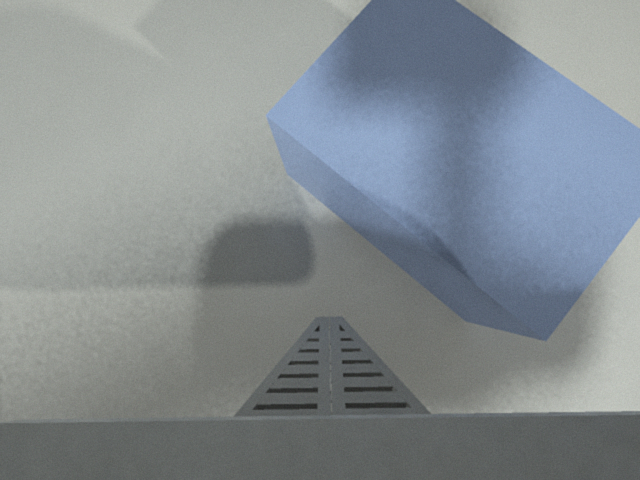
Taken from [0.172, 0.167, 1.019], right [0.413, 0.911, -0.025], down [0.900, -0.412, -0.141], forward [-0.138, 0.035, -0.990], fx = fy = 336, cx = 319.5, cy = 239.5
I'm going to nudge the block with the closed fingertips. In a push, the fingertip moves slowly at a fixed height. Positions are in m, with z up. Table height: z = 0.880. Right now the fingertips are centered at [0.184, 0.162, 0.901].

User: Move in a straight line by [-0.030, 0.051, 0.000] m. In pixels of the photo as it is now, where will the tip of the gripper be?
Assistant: [424, 187]

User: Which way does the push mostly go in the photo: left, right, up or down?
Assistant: up

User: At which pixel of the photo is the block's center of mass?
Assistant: [439, 168]

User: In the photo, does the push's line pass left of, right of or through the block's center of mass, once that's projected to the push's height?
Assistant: Through it

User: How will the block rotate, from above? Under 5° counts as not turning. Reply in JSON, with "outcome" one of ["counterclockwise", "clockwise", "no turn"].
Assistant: {"outcome": "no turn"}
